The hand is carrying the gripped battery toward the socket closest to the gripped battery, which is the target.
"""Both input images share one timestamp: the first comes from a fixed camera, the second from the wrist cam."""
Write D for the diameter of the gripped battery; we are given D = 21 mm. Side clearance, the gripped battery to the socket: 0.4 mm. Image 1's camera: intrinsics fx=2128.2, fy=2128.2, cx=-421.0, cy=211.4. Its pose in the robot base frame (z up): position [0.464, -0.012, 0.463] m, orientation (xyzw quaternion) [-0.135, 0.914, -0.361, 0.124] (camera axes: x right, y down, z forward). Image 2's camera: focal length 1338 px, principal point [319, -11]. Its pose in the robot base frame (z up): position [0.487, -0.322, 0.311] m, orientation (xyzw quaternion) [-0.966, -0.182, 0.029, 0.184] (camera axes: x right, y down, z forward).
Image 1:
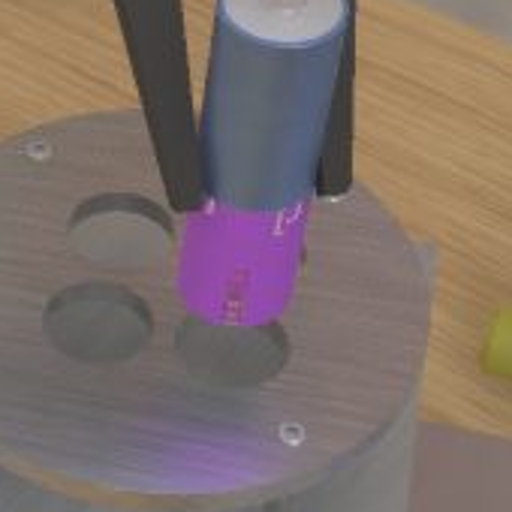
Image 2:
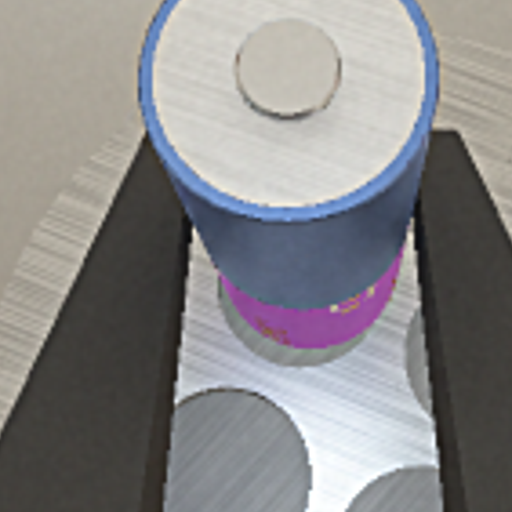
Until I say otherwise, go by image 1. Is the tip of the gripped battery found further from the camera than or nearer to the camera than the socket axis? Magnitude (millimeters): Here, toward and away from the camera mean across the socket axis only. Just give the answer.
0.4 mm nearer
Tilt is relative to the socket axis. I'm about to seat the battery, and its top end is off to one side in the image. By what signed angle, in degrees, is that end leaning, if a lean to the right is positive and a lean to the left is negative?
1.5°
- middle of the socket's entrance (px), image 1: [232, 344]
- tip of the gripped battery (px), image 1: [233, 286]
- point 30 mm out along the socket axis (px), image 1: [246, 238]
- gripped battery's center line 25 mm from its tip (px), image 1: [249, 194]
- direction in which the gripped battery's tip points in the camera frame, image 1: [0.10, 0.69, 0.71]
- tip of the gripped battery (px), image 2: [310, 257]
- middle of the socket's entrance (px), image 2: [300, 281]
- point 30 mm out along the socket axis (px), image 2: [300, 236]
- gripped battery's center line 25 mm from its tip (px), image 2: [305, 212]
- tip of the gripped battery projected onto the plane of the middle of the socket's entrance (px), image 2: [309, 281]
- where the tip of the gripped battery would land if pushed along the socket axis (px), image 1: [226, 345]
